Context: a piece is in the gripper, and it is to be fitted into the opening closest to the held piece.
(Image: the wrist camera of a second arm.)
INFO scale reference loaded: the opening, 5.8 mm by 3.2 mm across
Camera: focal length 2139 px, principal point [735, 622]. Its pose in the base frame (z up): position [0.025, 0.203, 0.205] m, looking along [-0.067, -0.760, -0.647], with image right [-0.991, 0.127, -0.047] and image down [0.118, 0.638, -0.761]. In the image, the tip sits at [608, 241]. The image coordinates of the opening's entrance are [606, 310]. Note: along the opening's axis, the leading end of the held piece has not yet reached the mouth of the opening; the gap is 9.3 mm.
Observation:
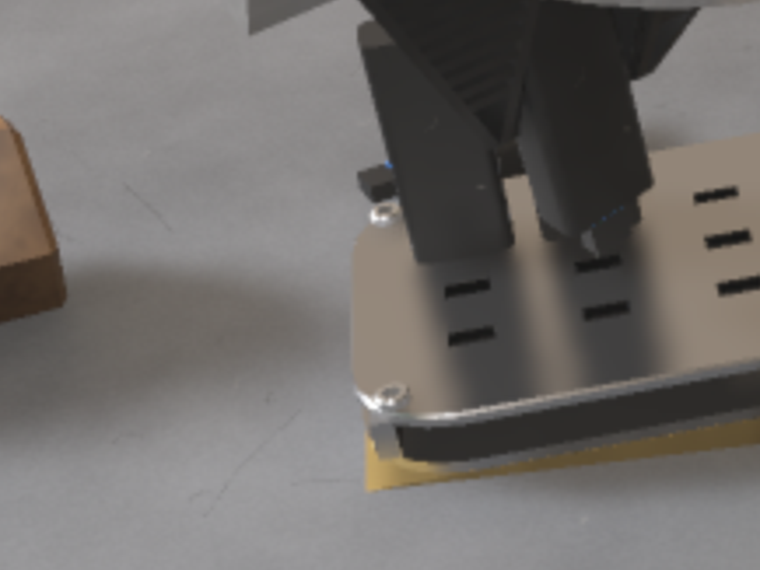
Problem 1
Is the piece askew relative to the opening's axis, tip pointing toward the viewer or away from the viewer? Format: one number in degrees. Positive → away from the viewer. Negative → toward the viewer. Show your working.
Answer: Tip at [608, 241]
30 mm back along its center line: [554, 42]
If it were straight, that would be at [566, 19]
The difference has a component of 17.2 px toward the viewer
At about 3.72 px/mm, that's 17.2 / 3.72 = 4.6 mm
Its tail end leans asin(4.6 / 30) = 9° that way, so its tip points away from the viewer
Answer: 9

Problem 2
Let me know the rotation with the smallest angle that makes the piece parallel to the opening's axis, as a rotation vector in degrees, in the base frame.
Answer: [9, -3, -1]

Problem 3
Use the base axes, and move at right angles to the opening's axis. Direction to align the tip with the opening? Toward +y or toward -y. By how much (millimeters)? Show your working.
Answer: Move to the right ≈ -1.9 mm, along [-1.00, -0.02, 0.08]
Move away from the viewer ≈ -1.0 mm, along [0.02, -1.00, 0.00]
y: -1.9 × -0.02 + -1.0 × -1.0 = 1.0 mm
Answer: 1.0 mm +y

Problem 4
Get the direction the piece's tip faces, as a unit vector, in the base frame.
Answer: [-0.14, -0.16, -0.98]

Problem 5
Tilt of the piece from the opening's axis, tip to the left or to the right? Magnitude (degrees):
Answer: 4 degrees right

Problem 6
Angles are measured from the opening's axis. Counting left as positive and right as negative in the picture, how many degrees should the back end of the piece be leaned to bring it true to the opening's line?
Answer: -4°

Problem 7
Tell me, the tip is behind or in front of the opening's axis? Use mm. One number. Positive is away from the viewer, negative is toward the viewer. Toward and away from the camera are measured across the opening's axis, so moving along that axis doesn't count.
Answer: 1.0

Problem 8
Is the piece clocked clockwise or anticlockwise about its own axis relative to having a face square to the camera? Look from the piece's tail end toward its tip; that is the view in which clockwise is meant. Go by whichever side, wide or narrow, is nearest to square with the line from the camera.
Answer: Anticlockwise

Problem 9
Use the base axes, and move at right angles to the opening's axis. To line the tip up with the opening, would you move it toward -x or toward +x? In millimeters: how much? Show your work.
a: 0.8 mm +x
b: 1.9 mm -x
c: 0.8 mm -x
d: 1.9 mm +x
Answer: Move to the right ≈ -1.9 mm, along [-1.00, -0.02, 0.08]
Move away from the viewer ≈ -1.0 mm, along [0.02, -1.00, 0.00]
x: -1.9 × -1.0 + -1.0 × 0.02 = 1.9 mm
Answer: d

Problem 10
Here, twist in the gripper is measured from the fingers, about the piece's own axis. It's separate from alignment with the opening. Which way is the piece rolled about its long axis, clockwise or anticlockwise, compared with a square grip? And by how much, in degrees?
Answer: Hard to tell from this view: somewhere between 20 degrees clockwise and 16 degrees anticlockwise. A closer look or another angle would help.

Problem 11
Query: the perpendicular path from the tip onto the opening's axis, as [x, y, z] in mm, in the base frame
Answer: [1.9, 1.0, -0.1]
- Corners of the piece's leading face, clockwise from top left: [584, 247], [618, 225], [632, 234], [598, 257]
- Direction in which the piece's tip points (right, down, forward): [0.16, 0.63, 0.76]
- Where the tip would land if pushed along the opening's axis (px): [620, 303]
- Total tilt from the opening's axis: 10 degrees
